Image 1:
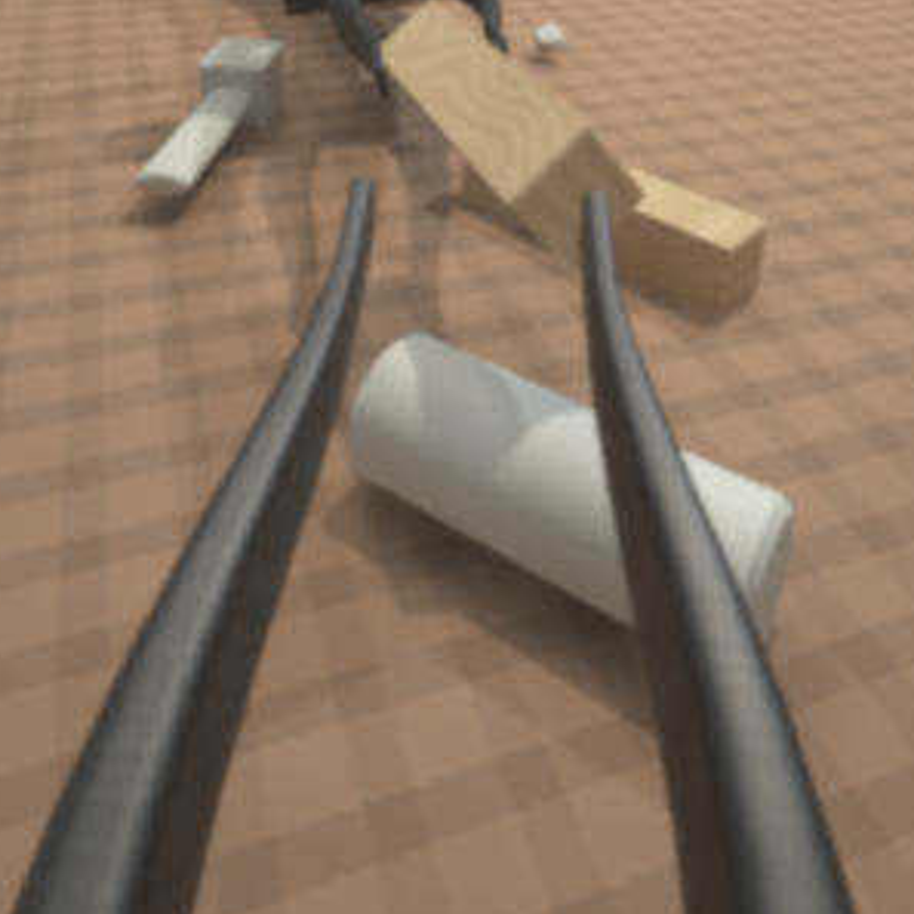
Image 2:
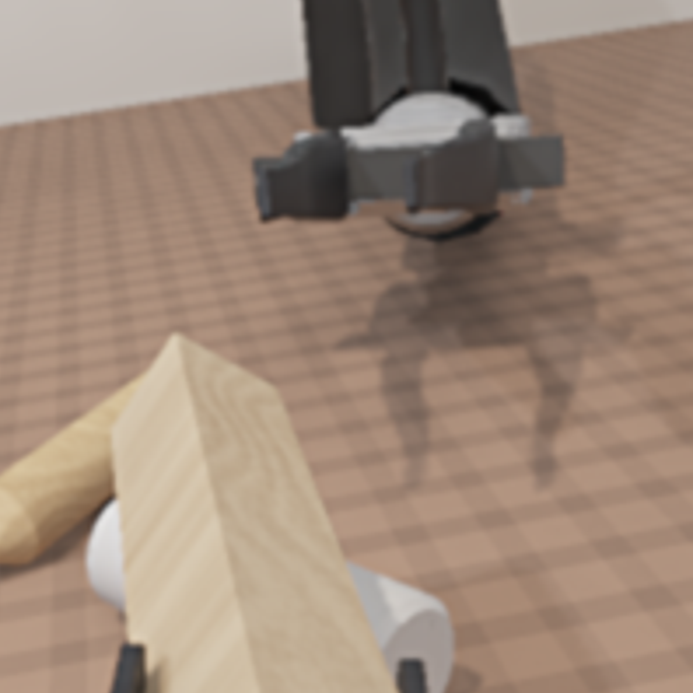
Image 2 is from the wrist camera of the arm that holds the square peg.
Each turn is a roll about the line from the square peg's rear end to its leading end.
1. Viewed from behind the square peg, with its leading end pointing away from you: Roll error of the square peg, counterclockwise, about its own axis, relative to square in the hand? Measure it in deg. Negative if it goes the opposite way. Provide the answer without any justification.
-32
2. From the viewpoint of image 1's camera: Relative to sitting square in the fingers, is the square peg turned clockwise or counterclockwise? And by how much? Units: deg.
32 degrees counterclockwise
